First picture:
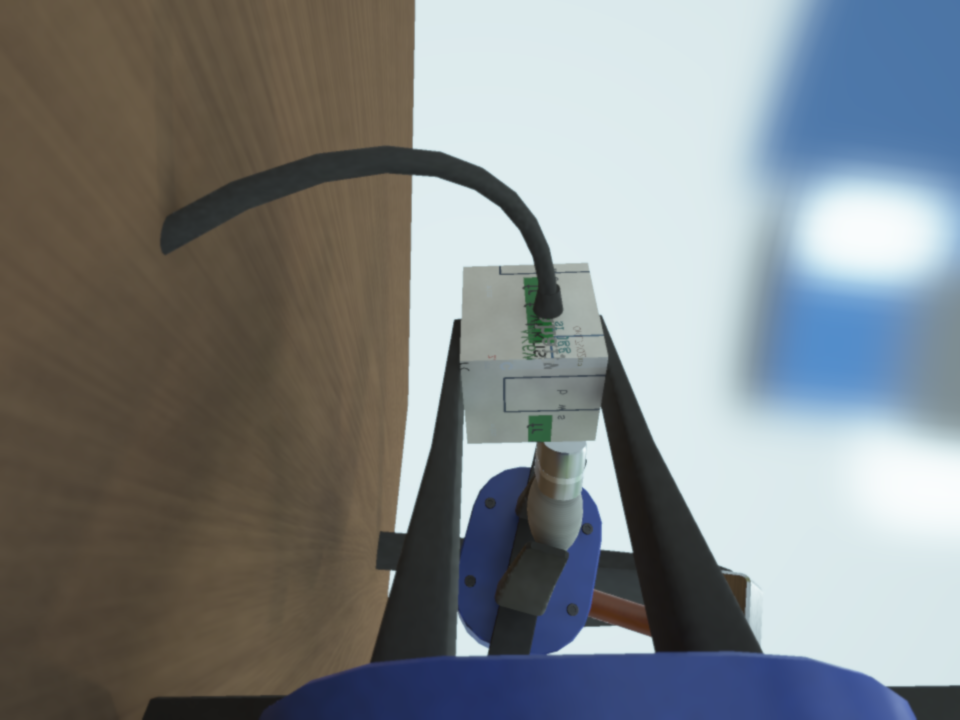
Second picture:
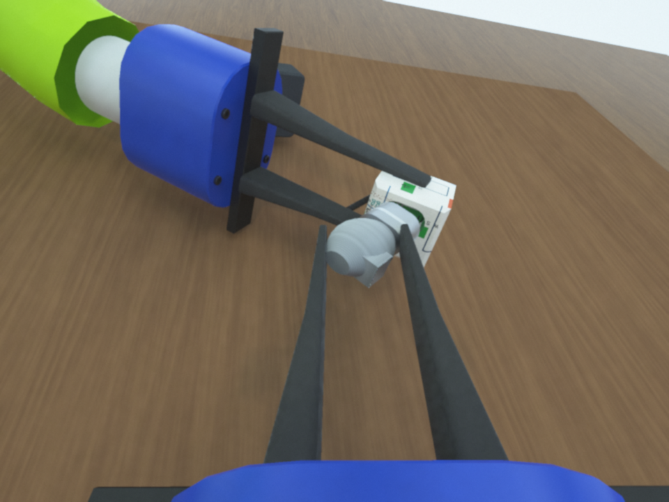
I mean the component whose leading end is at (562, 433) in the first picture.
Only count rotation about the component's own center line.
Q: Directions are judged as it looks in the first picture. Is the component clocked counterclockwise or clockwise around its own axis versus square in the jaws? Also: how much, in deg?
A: counterclockwise, 21°
